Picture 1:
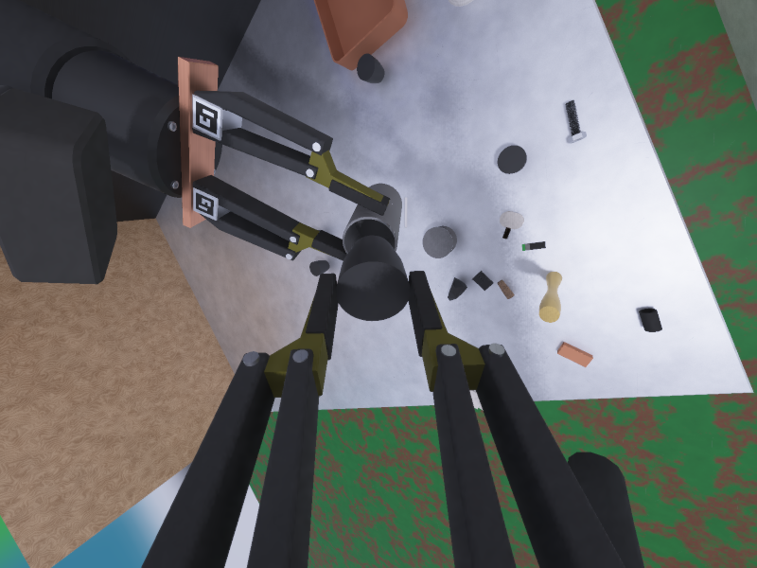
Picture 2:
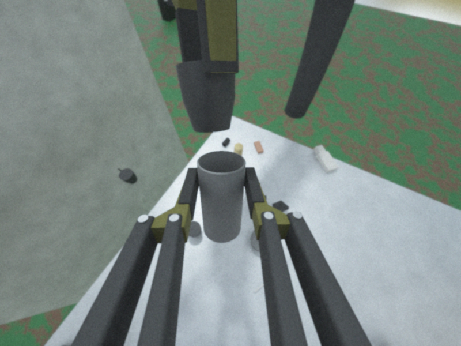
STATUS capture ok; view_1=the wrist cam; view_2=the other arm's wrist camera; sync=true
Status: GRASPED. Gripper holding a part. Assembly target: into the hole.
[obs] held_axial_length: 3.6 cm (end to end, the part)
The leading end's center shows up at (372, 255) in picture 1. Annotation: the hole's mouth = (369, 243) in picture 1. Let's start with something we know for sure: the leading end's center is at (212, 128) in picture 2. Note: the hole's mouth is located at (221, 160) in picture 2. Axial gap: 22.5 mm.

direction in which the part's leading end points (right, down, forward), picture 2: [0.05, 0.91, 0.42]
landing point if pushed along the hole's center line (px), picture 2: (213, 159)
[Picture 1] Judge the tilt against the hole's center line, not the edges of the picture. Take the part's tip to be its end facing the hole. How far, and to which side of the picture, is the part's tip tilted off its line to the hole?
8° to the left
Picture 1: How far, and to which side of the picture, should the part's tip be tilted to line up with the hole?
8° to the right
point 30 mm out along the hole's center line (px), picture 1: (361, 268)
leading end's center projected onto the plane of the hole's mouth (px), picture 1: (376, 237)
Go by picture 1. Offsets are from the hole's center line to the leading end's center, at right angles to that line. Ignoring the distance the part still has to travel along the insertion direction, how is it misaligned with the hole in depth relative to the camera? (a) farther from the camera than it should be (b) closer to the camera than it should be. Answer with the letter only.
b
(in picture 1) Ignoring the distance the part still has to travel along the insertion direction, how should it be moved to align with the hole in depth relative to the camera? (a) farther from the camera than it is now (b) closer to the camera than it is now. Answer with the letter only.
a
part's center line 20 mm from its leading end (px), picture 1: (372, 274)
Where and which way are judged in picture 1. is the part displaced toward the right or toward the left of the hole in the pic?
toward the right
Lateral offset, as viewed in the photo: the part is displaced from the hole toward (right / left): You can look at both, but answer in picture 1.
Right
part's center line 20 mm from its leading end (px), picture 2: (208, 95)
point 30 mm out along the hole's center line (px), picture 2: (221, 118)
